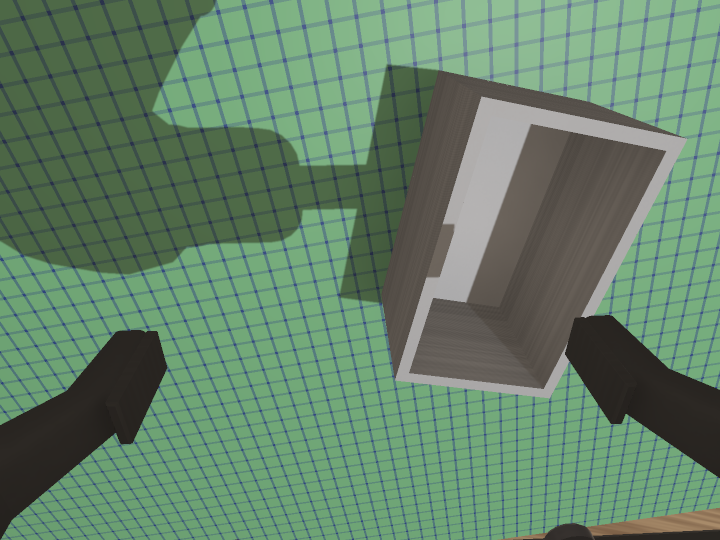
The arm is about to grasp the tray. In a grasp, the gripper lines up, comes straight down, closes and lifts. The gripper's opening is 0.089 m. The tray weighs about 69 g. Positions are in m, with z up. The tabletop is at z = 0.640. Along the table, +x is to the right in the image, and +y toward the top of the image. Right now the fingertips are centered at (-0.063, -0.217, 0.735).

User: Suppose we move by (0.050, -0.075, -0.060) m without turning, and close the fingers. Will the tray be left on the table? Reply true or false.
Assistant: true

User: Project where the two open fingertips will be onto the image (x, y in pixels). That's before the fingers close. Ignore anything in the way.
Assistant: (371, 393) and (583, 385)

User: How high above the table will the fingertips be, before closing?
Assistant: 0.034 m
